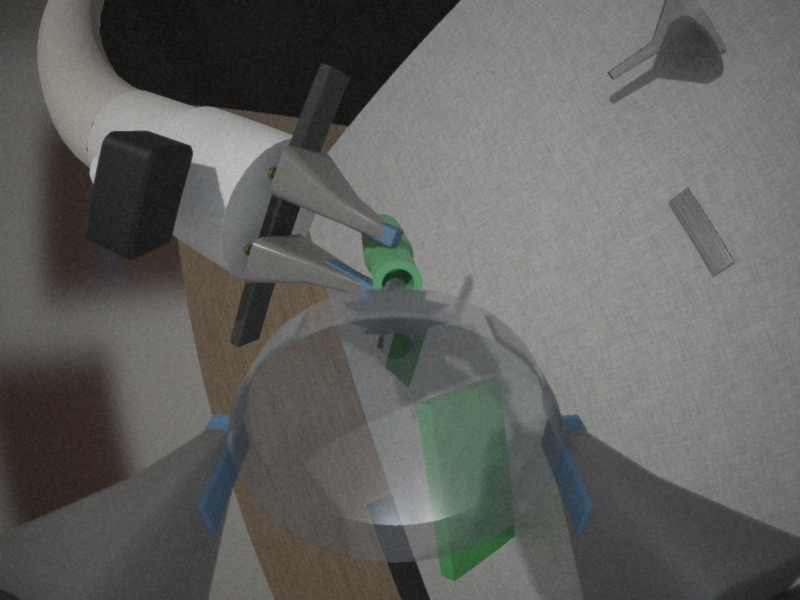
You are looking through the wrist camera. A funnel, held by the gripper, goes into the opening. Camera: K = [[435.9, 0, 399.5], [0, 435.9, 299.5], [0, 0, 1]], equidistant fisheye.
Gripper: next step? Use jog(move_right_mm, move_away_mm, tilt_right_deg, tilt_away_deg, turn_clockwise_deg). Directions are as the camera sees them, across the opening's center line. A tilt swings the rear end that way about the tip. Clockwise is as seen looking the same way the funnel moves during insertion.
jog(1.3, -0.8, 6, 1, 0)

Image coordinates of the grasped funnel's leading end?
(395, 288)

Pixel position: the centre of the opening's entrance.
(398, 284)

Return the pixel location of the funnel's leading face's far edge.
(398, 298)

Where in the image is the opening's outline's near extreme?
(393, 269)

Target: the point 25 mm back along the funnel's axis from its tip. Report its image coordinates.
(395, 318)

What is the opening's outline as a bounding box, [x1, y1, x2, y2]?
[381, 268, 414, 299]

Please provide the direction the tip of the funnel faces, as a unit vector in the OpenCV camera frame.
[-0.01, -0.37, 0.93]

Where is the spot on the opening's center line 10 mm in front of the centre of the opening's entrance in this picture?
(401, 294)

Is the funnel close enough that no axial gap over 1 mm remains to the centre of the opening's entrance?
yes

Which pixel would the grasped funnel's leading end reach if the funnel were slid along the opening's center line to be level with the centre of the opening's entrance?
(395, 287)
